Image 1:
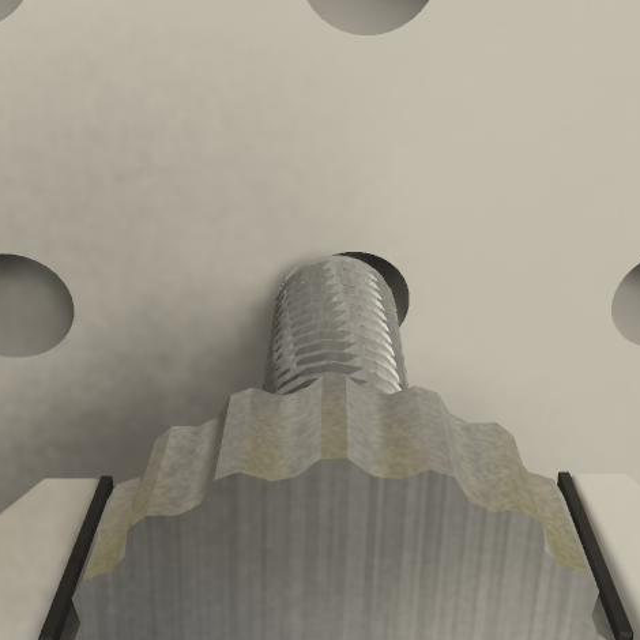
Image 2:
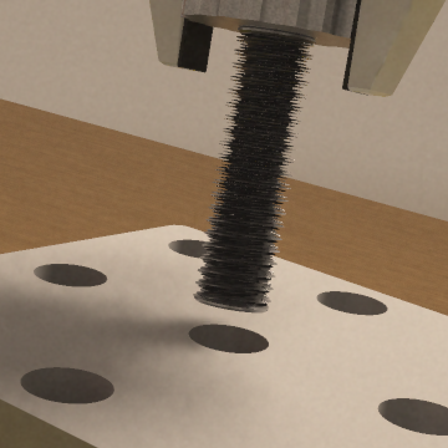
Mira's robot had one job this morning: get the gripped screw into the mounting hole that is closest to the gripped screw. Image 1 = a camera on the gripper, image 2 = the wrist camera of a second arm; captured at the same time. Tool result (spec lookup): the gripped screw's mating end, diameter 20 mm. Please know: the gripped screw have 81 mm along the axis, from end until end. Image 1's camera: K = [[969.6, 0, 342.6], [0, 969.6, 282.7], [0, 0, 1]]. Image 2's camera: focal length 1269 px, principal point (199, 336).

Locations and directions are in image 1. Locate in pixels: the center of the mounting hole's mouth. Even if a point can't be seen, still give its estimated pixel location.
(350, 303)
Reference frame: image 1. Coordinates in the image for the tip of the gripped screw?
(334, 309)
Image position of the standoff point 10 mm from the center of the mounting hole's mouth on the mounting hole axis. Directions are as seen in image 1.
(356, 336)
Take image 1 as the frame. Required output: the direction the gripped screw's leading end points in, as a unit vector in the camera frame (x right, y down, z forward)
[-0.01, -0.38, 0.92]
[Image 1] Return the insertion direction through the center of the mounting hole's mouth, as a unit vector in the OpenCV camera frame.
[-0.09, -0.52, 0.85]
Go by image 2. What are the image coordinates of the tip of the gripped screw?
(231, 305)
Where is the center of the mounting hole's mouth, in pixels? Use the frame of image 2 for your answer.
(228, 338)
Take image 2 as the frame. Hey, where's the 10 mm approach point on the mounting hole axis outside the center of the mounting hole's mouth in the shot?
(234, 300)
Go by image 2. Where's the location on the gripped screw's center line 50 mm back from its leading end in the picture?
(264, 106)
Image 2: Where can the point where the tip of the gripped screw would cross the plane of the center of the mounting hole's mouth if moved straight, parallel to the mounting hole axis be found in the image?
(227, 331)
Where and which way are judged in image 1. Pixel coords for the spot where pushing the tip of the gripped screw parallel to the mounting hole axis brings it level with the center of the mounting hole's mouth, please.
(331, 285)
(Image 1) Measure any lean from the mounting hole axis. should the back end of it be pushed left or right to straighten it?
right
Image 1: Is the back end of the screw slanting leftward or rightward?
It slants leftward.
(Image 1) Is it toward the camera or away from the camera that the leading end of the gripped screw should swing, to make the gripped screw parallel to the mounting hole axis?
toward
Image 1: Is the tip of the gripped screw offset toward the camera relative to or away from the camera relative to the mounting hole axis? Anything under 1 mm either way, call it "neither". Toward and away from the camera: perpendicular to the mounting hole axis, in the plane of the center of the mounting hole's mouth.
toward
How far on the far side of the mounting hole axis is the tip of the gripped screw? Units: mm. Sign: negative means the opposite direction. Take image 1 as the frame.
-4
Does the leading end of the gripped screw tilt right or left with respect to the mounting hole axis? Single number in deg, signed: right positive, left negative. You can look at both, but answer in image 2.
-1
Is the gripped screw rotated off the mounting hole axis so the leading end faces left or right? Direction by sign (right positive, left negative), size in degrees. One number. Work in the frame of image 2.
-1
